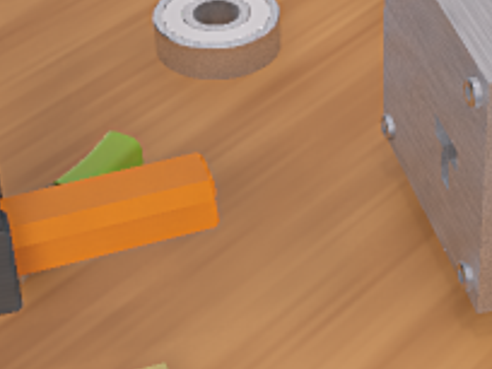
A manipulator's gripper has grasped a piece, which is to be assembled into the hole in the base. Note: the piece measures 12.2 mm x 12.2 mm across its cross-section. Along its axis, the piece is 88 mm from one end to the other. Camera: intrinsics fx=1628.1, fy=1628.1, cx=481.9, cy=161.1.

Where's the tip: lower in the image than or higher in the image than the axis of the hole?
Higher

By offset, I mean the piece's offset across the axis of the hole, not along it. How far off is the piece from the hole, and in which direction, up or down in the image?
1.6 mm up

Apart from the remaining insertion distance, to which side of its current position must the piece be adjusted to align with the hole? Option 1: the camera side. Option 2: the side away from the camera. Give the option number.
2

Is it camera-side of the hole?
Yes.

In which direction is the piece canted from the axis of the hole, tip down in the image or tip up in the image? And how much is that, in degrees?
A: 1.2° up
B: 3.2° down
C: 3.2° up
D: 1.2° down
C

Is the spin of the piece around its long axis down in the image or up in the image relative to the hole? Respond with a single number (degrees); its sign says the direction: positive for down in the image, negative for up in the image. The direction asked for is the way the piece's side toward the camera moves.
-11.7

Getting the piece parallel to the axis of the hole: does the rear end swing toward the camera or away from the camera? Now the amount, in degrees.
Toward, 2.3°

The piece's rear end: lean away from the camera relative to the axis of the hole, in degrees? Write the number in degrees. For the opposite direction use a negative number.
+2.3
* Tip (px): (213, 193)
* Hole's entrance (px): (445, 158)
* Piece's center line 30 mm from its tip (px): (51, 232)
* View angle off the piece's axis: 84.8°
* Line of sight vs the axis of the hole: 74.4°
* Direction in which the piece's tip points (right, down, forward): [0.94, -0.23, 0.25]
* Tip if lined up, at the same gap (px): (212, 202)
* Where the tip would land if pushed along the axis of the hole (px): (448, 149)
